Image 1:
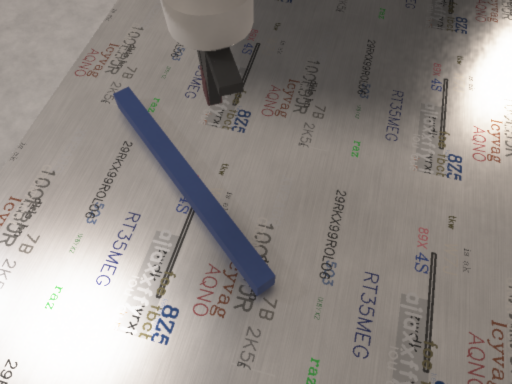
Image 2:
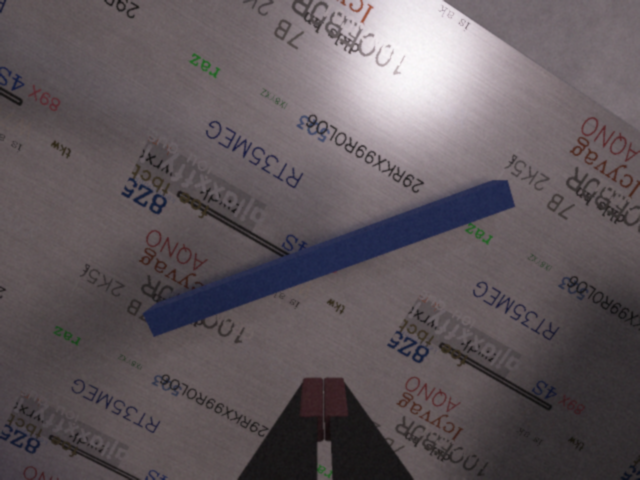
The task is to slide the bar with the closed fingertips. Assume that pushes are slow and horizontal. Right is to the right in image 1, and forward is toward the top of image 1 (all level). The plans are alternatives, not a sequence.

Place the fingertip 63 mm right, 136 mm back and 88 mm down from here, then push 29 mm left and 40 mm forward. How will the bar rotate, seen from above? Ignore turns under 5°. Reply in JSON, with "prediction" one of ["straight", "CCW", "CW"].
{"prediction": "straight"}

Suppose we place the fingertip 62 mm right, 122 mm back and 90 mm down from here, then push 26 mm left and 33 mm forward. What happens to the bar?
It slides along with almost no turn.

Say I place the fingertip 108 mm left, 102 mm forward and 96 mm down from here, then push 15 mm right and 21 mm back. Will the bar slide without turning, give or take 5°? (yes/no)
yes

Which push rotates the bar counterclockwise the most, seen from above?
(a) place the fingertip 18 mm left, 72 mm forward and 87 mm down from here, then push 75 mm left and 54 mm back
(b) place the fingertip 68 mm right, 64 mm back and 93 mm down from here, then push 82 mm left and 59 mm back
(a)
